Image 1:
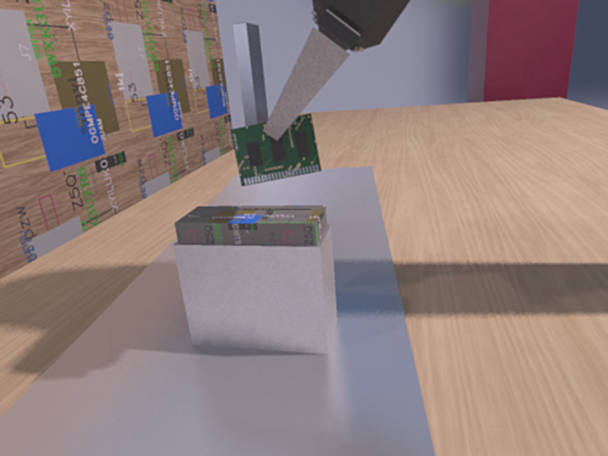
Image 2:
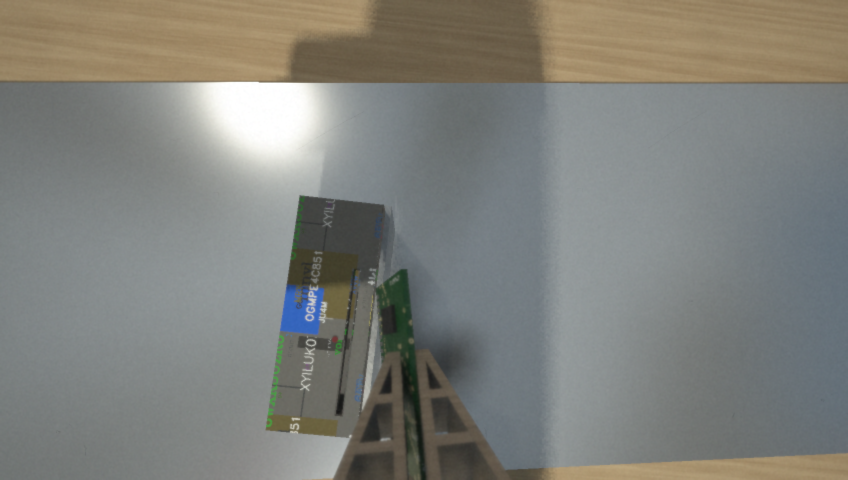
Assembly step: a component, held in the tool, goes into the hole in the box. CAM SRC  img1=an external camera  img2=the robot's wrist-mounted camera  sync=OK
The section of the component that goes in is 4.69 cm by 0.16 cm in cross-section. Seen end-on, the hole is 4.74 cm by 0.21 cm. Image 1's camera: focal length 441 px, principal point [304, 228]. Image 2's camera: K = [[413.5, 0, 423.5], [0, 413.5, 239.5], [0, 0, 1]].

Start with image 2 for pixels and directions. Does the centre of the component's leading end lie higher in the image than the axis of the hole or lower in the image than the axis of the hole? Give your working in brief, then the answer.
Leading end at [384, 366], hole at [347, 340]
Gap along the axis ≈ 13.8 mm
Pushed straight in, it lands at [386, 358]
Its miss has a component of 18.2 px toward the bottom of the picture
Scale that way ≈ 3.08 px/mm
Offset = 18.2 / 3.08 = 5.9 mm
Answer: lower
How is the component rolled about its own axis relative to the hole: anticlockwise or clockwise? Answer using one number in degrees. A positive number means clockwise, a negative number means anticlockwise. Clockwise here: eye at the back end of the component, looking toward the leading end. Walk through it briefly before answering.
Across its leading end, its midline runs from [378, 289] to [391, 449]
Matched to the hole, that would run from [391, 290] to [376, 451]
So it's rolled about 11° anticlockwise
Answer: -11
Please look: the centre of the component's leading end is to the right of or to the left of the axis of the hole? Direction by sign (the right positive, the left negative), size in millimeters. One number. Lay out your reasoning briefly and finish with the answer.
Leading end at [384, 366], hole at [347, 340]
Gap along the axis ≈ 13.8 mm
Pushed straight in, it lands at [386, 358]
Its miss has a component of 38.6 px to the right
Scale that way ≈ 3.03 px/mm
Offset = 38.6 / 3.03 = 12.7 mm
Answer: 12.7
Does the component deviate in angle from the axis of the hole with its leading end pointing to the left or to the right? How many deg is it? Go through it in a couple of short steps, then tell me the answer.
Leading end at [384, 366]
30 mm back along its center line: [410, 370]
If it were straight, that would be at [378, 391]
The difference has a component of 31.9 px to the right
At about 4.37 px/mm, that's 31.9 / 4.37 = 7.3 mm
Its back end leans asin(7.3 / 30) = 14° that way, so its leading end points to the left
Answer: 14° left
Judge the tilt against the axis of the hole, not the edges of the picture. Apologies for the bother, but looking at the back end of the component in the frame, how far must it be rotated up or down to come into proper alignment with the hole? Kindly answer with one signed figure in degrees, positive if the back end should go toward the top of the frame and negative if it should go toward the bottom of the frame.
-8°
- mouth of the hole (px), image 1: [269, 209]
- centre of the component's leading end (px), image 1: [281, 178]
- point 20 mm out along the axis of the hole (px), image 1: [265, 174]
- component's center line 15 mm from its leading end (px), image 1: [276, 152]
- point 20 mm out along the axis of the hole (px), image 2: [338, 349]
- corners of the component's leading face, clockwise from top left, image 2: [375, 289], [380, 289], [393, 449], [388, 450]
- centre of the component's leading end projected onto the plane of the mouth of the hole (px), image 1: [283, 201]
